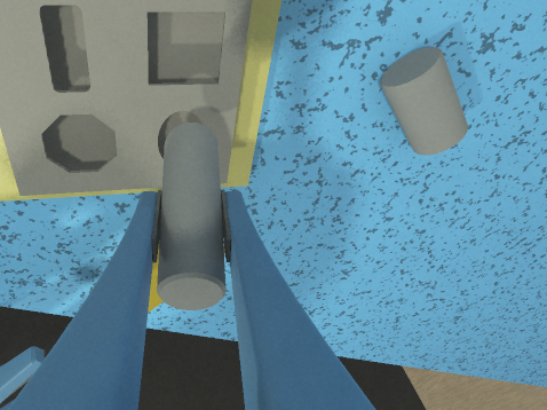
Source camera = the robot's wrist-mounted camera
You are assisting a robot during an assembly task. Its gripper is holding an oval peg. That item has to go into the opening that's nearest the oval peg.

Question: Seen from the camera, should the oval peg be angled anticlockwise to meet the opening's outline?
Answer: No
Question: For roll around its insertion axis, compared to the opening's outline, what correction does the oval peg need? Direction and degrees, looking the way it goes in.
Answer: Clockwise 4°
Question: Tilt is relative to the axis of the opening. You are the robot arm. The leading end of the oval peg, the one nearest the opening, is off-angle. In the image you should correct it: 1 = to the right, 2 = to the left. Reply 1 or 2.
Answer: 2
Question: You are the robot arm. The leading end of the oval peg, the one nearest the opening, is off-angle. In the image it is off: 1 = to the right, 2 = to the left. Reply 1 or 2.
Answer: 1
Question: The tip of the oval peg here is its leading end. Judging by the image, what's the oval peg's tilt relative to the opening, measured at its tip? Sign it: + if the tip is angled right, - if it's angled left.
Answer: 11°
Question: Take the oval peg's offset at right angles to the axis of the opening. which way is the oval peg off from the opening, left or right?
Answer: right
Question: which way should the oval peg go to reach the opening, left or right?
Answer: left
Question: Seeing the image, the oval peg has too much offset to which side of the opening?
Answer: The right
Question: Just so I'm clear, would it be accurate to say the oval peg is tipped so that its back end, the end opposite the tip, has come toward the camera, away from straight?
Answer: No
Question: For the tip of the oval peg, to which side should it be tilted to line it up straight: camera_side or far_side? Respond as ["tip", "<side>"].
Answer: ["tip", "far_side"]
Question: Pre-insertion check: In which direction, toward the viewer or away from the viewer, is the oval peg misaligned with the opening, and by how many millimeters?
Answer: Toward the viewer, 16 mm
